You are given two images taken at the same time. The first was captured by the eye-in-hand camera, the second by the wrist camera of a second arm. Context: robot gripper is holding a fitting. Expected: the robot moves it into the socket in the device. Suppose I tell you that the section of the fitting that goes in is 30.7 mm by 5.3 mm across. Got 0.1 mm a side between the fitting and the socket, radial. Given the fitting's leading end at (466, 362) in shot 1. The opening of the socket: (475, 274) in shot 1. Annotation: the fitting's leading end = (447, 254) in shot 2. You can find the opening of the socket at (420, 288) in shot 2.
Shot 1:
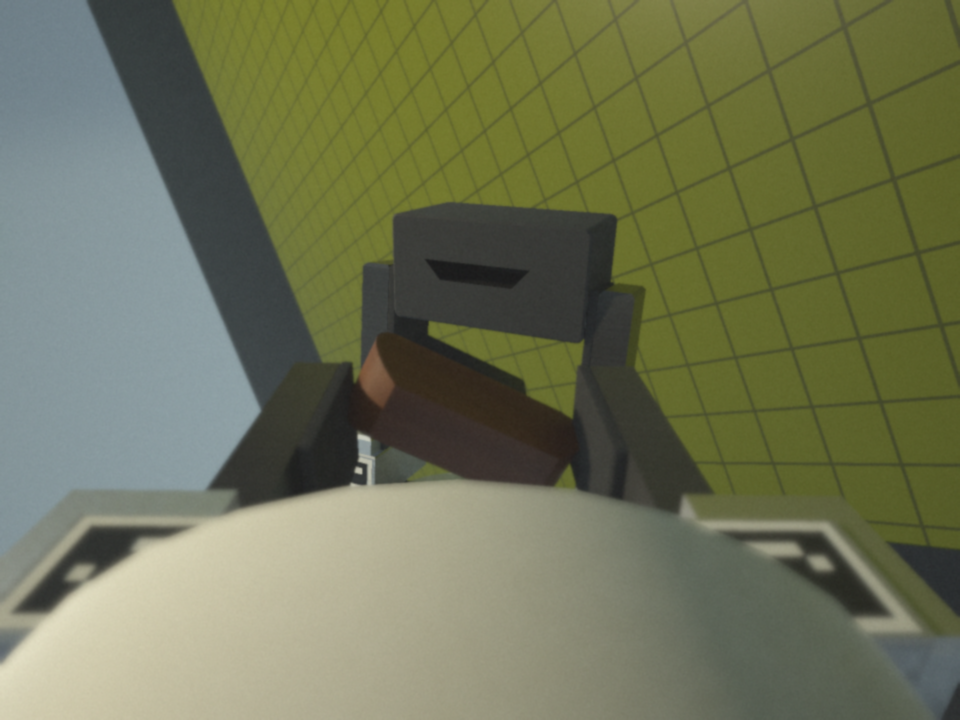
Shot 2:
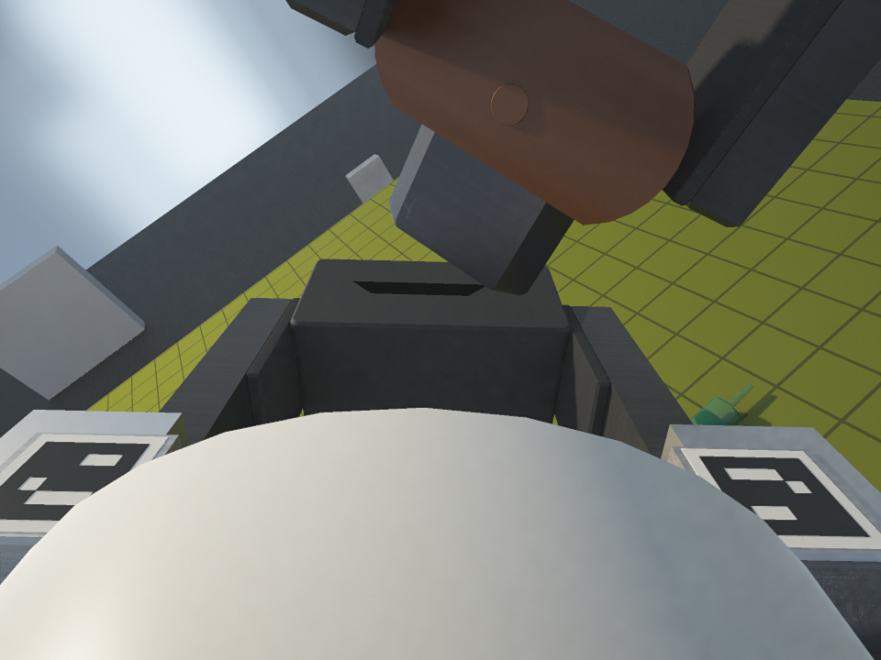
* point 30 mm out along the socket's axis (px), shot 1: (424, 300)
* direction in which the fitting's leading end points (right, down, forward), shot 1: [-0.01, -0.39, 0.92]
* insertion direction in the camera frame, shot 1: [0.38, -0.33, 0.87]
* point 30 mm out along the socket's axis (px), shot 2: (421, 152)
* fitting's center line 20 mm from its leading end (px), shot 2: (501, 151)
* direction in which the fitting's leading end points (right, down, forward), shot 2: [-0.42, 0.75, 0.52]
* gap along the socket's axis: 17.4 mm
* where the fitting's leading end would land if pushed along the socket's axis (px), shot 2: (444, 335)
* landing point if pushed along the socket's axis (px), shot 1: (491, 342)
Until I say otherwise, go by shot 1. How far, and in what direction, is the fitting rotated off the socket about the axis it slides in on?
26.3 degrees clockwise
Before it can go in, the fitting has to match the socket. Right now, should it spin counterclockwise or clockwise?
counterclockwise
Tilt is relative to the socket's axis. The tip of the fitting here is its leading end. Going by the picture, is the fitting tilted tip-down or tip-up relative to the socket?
tip-up
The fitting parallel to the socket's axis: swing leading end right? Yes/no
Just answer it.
yes
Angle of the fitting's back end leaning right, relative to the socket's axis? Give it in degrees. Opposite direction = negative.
23.2
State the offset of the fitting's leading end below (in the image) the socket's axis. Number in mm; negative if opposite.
18.9
